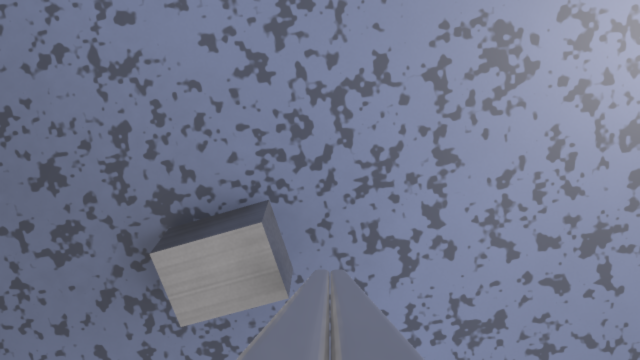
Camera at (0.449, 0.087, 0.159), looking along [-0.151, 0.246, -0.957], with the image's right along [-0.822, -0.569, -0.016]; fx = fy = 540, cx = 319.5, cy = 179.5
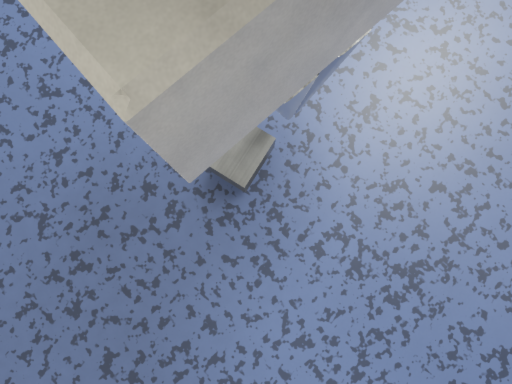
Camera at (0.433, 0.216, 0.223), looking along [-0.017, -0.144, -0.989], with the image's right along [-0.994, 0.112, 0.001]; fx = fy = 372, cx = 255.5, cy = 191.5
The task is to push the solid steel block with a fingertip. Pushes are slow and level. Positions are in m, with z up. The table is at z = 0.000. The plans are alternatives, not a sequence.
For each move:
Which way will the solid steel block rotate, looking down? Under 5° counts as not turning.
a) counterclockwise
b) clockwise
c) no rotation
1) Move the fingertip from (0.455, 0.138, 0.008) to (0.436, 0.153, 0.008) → b
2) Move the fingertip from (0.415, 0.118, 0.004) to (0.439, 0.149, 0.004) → a
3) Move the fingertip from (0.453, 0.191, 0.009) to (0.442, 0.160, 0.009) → b
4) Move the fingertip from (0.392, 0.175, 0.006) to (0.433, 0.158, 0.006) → a
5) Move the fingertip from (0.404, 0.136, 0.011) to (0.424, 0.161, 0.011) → b
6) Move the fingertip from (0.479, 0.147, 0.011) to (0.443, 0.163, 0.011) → a
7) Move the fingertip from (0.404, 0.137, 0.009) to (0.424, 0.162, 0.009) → b
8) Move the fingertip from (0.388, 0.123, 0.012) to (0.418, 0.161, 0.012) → b
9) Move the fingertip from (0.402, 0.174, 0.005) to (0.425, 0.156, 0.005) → a
